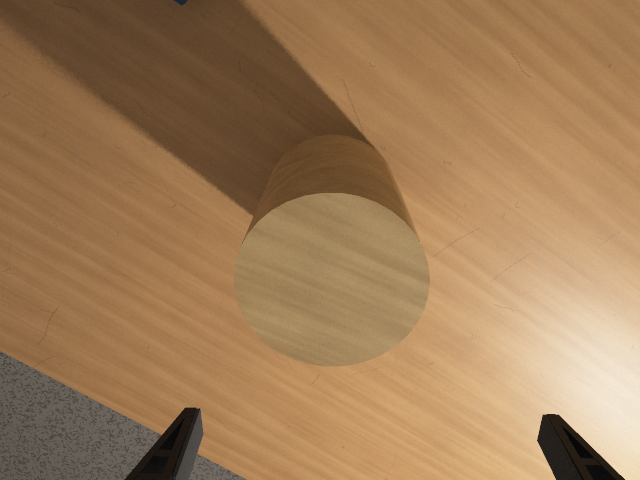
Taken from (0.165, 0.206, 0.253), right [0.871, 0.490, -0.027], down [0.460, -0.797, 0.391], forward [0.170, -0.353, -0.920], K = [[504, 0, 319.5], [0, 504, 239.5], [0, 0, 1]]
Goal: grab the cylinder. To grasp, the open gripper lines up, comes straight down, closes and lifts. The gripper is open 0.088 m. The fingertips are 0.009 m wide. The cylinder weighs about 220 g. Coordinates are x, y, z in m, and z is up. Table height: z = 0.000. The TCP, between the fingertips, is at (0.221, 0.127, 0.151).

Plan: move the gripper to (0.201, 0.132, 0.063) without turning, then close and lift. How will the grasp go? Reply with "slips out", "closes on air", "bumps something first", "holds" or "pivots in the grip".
holds

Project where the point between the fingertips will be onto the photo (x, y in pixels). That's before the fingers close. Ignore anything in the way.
(320, 242)

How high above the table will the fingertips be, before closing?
0.063 m
